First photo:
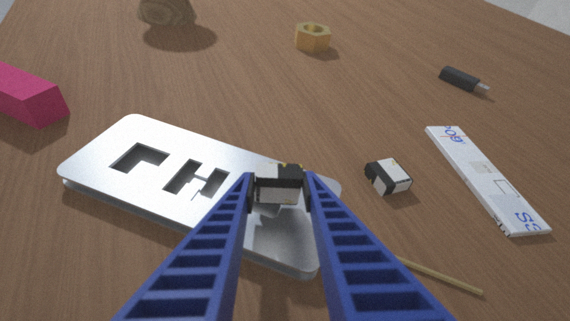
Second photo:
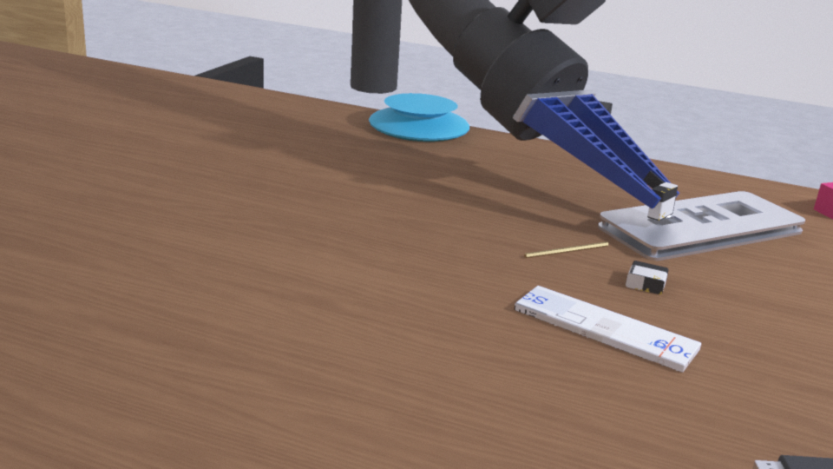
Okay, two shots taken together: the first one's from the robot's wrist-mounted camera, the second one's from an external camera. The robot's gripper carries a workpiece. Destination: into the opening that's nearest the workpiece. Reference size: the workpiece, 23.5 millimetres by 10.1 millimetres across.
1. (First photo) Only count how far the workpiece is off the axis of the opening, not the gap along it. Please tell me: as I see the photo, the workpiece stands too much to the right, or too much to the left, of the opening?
Too much to the right
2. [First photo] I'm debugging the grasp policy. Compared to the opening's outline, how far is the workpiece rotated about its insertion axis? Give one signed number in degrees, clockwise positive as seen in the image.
-21°
